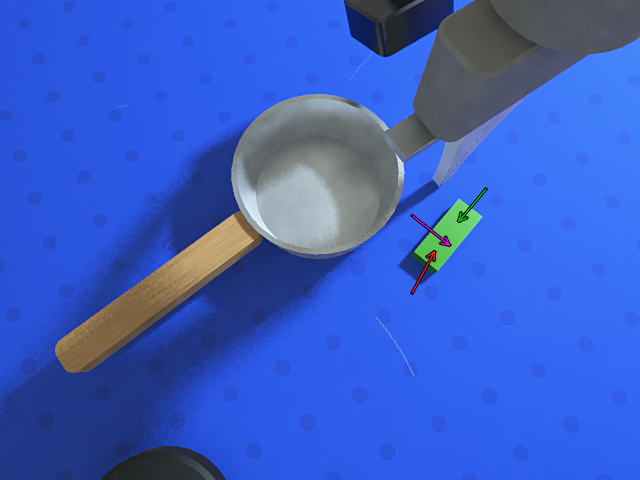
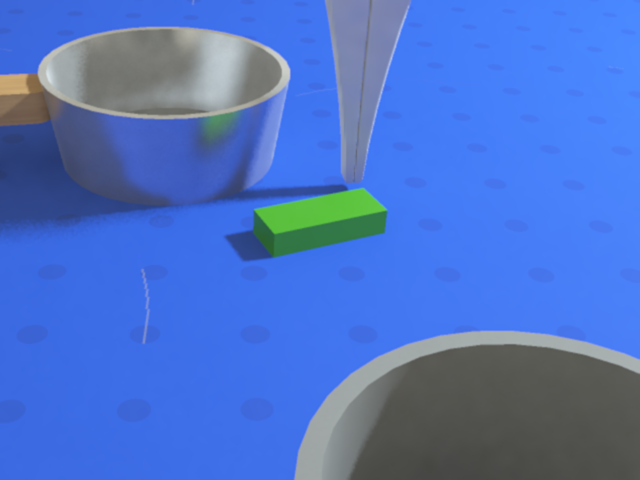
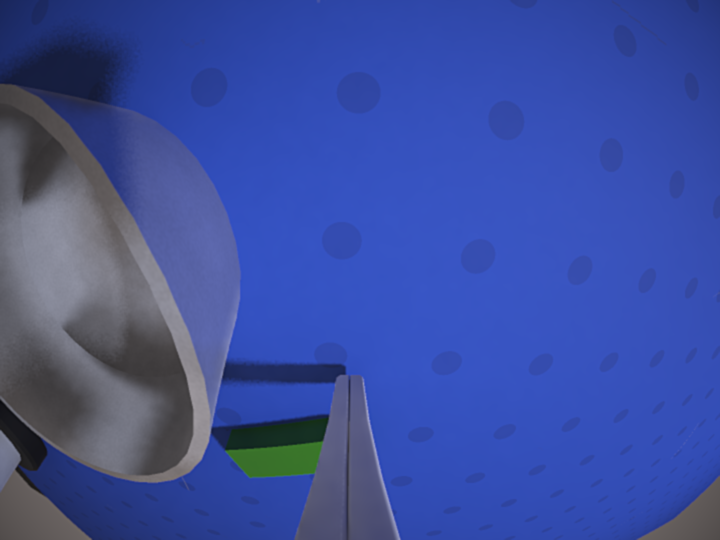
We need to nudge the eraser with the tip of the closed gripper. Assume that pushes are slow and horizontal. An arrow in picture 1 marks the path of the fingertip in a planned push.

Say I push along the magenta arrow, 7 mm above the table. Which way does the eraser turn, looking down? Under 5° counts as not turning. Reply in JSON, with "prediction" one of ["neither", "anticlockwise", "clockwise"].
{"prediction": "anticlockwise"}
